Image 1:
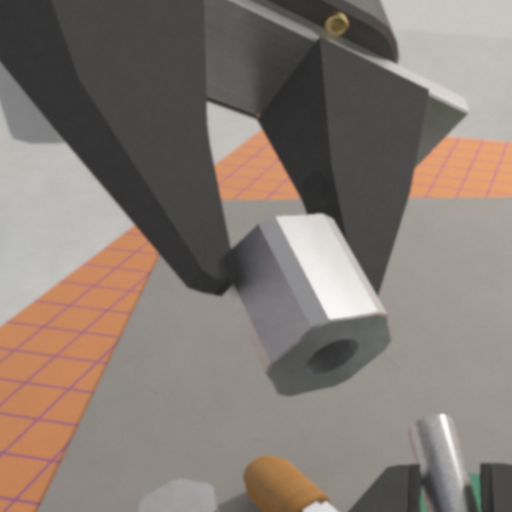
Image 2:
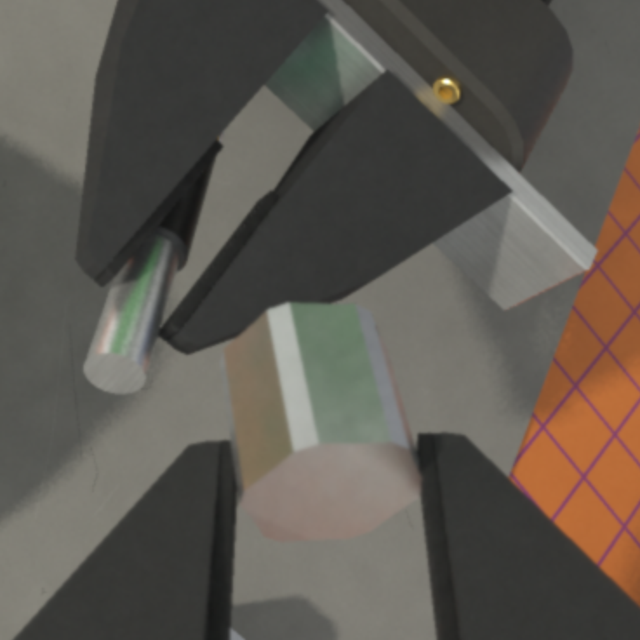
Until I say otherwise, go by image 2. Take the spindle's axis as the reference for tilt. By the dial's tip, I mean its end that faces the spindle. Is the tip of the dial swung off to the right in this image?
No.
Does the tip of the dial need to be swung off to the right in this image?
Yes.
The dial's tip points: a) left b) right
a
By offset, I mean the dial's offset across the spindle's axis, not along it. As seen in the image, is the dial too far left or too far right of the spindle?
Too far right
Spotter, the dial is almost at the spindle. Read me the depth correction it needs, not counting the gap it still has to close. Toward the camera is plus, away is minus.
-15 mm
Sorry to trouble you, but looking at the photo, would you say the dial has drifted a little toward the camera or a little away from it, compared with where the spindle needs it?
toward
